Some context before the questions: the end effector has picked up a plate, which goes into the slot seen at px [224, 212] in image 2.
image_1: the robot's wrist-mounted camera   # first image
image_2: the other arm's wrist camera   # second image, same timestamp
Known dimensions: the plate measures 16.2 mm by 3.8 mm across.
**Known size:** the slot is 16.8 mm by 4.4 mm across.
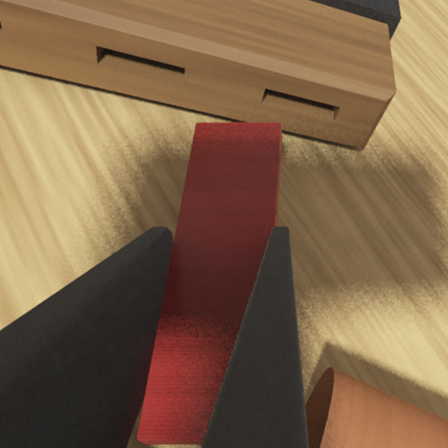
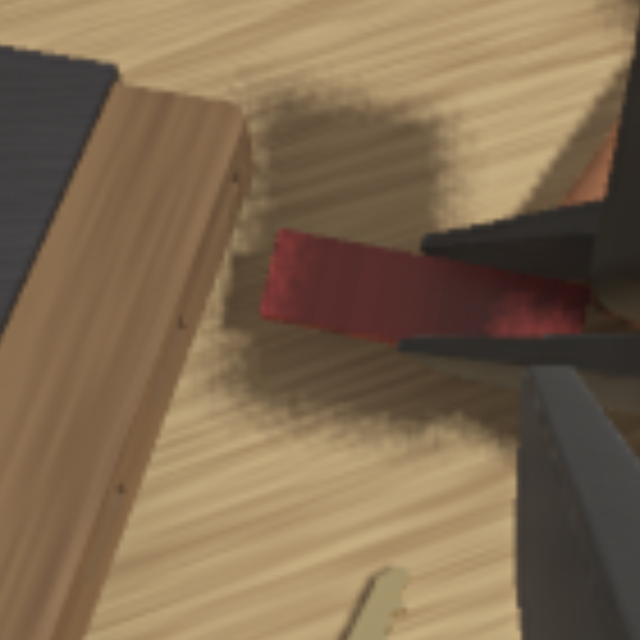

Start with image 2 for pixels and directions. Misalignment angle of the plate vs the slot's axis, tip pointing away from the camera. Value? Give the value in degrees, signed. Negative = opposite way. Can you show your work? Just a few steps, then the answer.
If it were straight, the plate would be seen about 76° from end-on
It's seen about 78° from end-on
Its back end leans 78 - 76 = 2° away from the camera, so its tip points toward the camera
Answer: -2

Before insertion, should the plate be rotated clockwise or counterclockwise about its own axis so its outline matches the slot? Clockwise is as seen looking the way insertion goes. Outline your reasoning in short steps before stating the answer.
Across its tip, its midline runs from (259, 316) to (280, 231)
Matched to the slot, that would run from (257, 310) to (282, 237)
So it's rolled about 18° counterclockwise
Answer: Clockwise

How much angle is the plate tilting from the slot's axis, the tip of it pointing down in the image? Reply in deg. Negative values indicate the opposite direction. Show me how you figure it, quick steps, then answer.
Tip at (270, 273)
50 mm back along its center line: (544, 326)
If it were straight, that would be at (544, 323)
The difference has a component of 2.8 px down in the image
At about 5.72 px/mm, that's 2.8 / 5.72 = 0.5 mm
Its back end leans asin(0.5 / 50) = 1° that way, so its tip points up in the image
Answer: -1

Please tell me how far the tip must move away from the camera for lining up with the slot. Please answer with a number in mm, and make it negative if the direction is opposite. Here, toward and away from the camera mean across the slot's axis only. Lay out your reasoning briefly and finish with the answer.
Image 2: tip at (270, 273), slot at (224, 212)
Image 1: tip at (239, 128), slot at (300, 105)
Let g be the gap along the axis, d the offset away from image 2's camera, and s the offset downward in image 2
s ≈ 9.5 mm
In image 2 it looks 9.8 mm out along the axis: 0.96 g + 0.28 d - 0.01 s = 9.8
In image 1 it looks 4.9 mm out along the axis: 0.66 g + 0.71 d + 0.25 s = 4.9
Solving: g = 12.7 mm, d = -8.3 mm
Answer: 8.3

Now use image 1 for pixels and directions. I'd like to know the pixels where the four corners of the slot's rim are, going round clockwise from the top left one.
(265, 88), (340, 107), (333, 121), (260, 103)

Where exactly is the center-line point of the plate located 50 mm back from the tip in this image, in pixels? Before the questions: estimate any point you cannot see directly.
(208, 391)

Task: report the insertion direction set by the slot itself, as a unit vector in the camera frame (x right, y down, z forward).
[0.00, -0.83, 0.56]

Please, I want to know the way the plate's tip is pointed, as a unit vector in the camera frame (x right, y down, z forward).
[0.00, -0.85, 0.53]

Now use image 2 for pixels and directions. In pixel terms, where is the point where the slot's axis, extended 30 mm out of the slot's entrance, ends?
(380, 239)

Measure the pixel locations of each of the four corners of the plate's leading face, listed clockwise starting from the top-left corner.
(278, 227), (282, 234), (261, 318), (258, 313)

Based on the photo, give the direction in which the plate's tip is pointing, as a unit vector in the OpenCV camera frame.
[-0.97, -0.19, 0.11]

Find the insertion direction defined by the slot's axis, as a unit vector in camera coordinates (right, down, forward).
[-0.97, -0.19, 0.15]

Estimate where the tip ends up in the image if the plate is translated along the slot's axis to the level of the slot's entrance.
(203, 261)

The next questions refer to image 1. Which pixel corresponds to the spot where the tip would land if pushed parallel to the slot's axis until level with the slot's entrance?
(245, 85)
